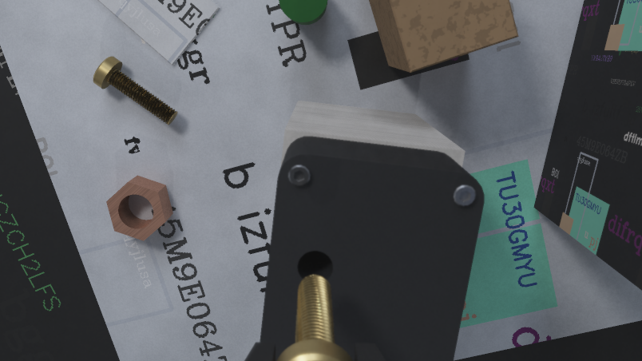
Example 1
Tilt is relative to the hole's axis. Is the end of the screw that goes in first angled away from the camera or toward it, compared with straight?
toward
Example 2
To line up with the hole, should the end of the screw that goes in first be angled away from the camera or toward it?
away
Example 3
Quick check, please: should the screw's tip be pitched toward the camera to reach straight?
No
